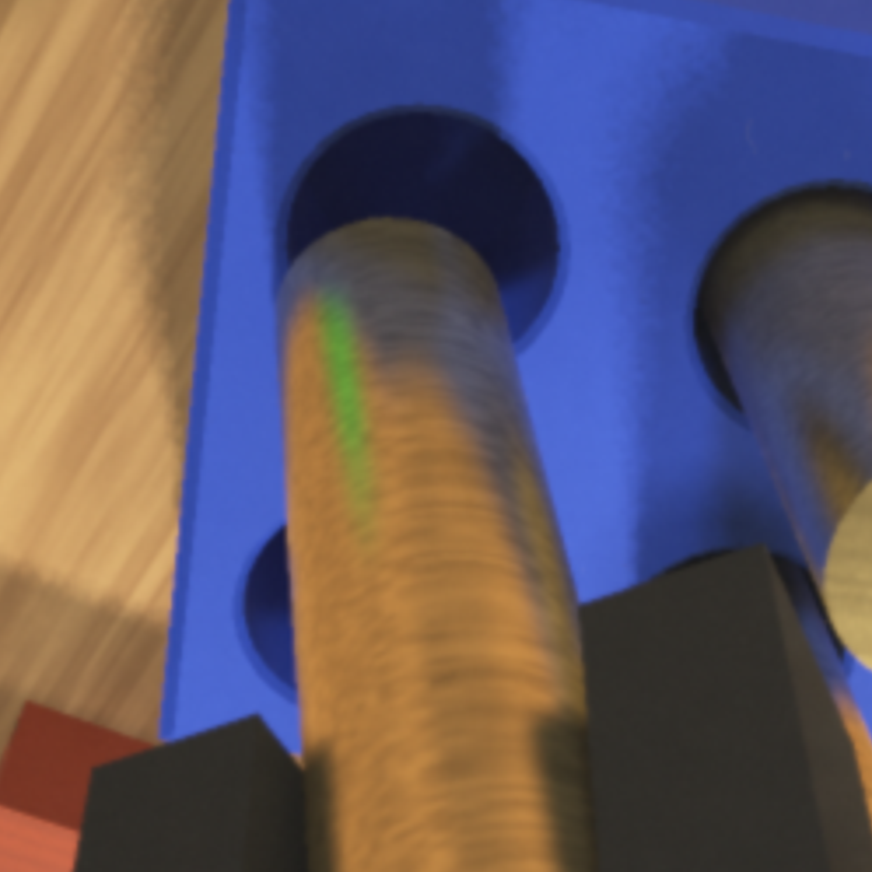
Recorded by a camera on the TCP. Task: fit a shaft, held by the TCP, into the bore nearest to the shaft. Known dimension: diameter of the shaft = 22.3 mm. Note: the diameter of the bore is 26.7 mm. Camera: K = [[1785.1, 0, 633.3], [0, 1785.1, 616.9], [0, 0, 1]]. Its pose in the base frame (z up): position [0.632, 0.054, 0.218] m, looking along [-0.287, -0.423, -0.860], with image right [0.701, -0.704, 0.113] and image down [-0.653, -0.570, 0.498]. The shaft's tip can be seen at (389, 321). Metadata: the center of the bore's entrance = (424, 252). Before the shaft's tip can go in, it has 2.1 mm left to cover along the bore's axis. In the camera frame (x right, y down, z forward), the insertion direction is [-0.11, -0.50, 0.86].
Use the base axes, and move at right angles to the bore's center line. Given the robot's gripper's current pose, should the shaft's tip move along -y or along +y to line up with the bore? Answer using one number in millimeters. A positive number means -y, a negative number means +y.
-1.7
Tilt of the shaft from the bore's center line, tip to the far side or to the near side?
Near side
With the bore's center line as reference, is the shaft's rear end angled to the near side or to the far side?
Far side
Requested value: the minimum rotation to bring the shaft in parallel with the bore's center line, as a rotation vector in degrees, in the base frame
[-10, 4, 0]
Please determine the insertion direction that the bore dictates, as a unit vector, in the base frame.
[0.00, 0.00, -1.00]
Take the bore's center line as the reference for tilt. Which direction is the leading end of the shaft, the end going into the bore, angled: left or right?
left
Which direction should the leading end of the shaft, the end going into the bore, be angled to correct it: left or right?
right
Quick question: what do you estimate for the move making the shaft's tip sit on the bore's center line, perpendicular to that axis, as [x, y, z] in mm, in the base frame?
[7.1, 1.7, 0.0]
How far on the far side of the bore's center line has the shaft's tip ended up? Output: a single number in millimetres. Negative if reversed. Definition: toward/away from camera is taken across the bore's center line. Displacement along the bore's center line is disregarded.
6.4
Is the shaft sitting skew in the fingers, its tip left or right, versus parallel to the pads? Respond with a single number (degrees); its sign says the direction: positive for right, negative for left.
-7
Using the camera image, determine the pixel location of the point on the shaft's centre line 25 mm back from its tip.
(412, 464)
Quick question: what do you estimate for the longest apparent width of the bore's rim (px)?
275
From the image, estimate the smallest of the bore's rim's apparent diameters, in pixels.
262
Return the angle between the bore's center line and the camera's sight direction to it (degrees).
18
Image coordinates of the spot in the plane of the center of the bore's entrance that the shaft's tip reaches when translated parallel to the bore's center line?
(389, 314)
